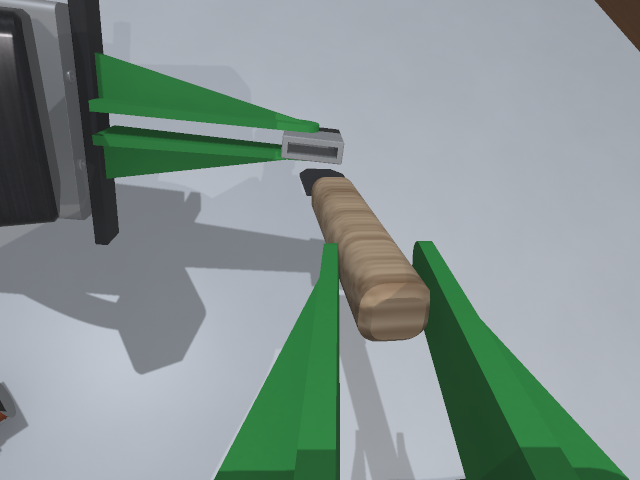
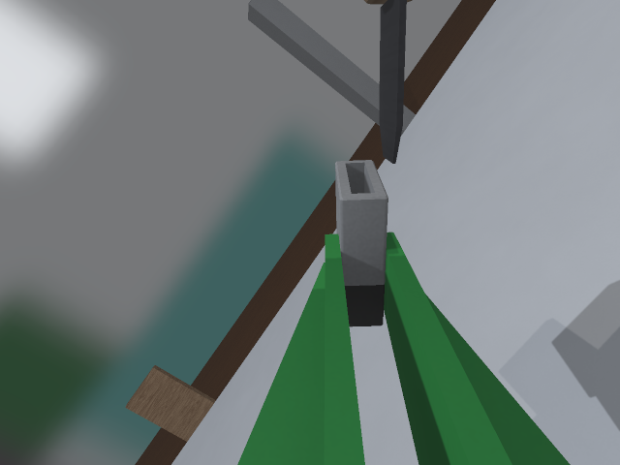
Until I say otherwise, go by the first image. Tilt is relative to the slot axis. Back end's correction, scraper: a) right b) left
b

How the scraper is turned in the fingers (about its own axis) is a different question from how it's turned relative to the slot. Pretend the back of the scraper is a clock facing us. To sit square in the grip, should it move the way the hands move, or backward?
It should move backward, 6°.

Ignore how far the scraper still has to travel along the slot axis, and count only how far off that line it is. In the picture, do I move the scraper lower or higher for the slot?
Move it higher in the picture.

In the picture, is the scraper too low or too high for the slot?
It's too low in the picture.

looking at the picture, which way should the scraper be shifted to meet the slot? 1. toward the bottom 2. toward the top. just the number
2

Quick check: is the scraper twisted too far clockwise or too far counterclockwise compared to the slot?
counterclockwise

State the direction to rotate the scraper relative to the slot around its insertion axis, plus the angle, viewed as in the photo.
clockwise, 4°

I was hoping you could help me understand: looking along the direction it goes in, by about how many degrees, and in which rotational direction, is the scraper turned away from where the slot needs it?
4° counterclockwise

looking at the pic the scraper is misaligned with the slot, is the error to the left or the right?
to the right

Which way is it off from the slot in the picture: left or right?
Right

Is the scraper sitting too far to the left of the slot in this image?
No
